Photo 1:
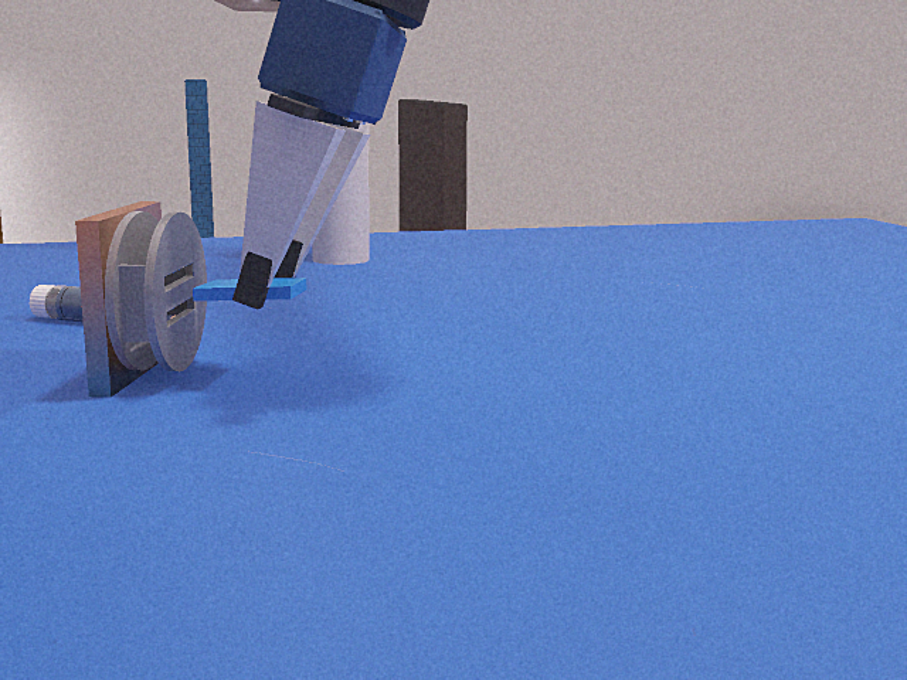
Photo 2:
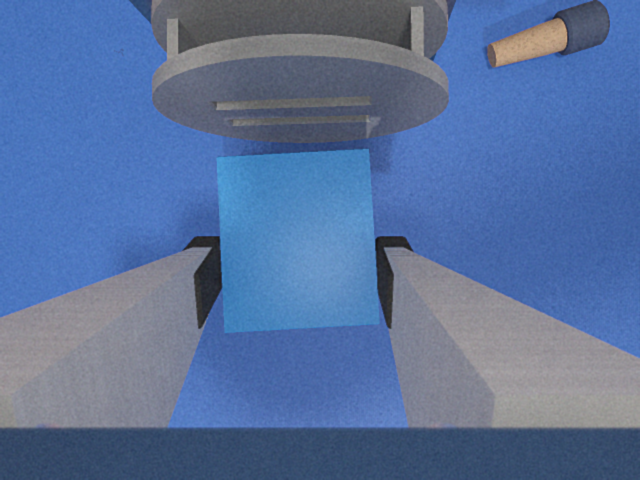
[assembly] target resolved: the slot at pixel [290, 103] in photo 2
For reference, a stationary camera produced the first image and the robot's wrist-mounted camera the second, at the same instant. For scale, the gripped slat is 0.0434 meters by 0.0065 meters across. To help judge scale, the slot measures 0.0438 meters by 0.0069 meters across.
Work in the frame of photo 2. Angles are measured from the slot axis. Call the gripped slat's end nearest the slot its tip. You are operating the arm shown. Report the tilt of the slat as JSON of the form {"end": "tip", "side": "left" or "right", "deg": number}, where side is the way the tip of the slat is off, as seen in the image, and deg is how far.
{"end": "tip", "side": "left", "deg": 3}

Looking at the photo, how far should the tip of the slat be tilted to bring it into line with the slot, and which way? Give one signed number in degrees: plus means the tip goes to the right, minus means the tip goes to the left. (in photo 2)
3°

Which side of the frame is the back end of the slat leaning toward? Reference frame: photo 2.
Right

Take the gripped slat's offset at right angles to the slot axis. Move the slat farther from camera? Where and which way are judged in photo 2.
No

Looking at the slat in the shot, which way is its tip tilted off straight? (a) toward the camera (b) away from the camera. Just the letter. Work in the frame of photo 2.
b

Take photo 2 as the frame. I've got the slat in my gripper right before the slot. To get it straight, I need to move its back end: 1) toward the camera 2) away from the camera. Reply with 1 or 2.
2

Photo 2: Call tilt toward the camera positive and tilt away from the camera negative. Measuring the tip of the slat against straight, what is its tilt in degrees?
-2°

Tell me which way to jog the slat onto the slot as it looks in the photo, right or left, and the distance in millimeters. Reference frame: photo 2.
Left, 0.7 millimeters

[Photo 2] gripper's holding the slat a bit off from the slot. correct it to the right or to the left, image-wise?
to the left

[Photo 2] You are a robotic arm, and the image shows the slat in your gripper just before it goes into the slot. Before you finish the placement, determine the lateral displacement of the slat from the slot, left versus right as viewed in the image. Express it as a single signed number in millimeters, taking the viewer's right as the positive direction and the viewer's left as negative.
+0.7 mm
